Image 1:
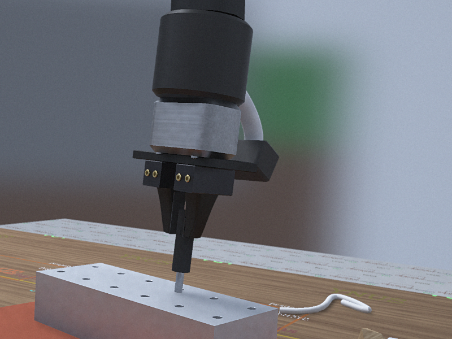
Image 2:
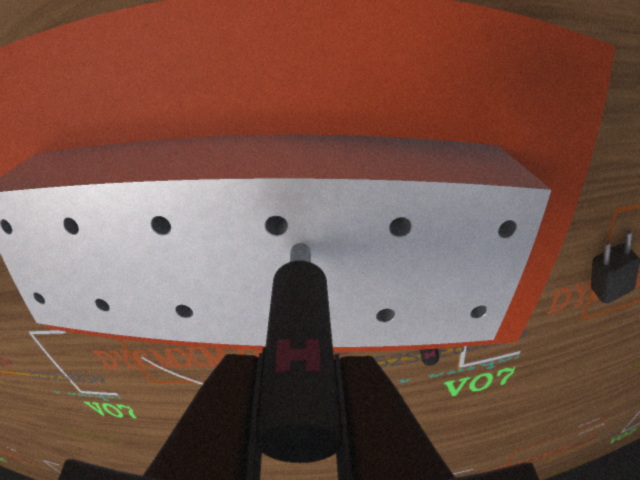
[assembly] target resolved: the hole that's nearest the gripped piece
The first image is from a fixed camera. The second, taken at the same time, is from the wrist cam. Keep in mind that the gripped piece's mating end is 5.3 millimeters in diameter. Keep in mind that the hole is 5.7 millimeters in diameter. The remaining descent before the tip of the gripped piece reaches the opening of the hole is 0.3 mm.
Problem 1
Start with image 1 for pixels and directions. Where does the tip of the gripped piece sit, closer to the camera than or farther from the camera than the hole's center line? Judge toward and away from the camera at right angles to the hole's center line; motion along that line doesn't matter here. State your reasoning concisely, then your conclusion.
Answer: Image 1: tip at [178, 291], hole at [179, 289]
Image 2: tip at [300, 251], hole at [276, 226]
Let g be the gap along the axis, d the offset away from image 1's camera, and s the offset to the right in image 1
s ≈ -1.1 mm
In image 1 it looks -1.8 mm out along the axis: 0.97 g + 0.23 d = -1.8
In image 2 it looks 7.3 mm across the axis (right is positive): -0.84 d + 0.54 s = 7.3
Solving: g = 0.4 mm, d = -9.4 mm
Answer: Closer
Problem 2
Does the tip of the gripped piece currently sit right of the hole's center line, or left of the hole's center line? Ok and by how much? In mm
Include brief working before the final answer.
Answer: Tip at [178, 291], hole at [179, 289]
Gap along the axis ≈ 0.3 mm
Pushed straight in, it lands at [178, 292]
Its miss has a component of 1.6 px left
Scale that way ≈ 1.48 px/mm
Offset = 1.6 / 1.48 = 1.1 mm
Answer: 1.1 mm left
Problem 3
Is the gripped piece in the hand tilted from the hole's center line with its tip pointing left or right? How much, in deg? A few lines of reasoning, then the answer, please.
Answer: Tip at [178, 291]
30 mm back along its center line: [183, 247]
If it were straight, that would be at [180, 247]
The difference has a component of 3.3 px right
At about 1.5 px/mm, that's 3.3 / 1.5 = 2.2 mm
Its tail end leans asin(2.2 / 30) = 4° that way, so its tip points left
Answer: 4 deg left
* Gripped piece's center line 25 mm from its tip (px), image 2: [299, 314]
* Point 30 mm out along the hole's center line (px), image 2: [261, 310]
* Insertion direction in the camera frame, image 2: [0.00, -0.54, 0.84]
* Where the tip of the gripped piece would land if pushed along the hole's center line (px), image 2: [300, 250]
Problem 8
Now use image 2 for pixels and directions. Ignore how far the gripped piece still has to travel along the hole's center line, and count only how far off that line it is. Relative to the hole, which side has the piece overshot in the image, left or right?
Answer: Right
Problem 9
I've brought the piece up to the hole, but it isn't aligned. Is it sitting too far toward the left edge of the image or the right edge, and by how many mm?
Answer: The right edge, 6.9 mm
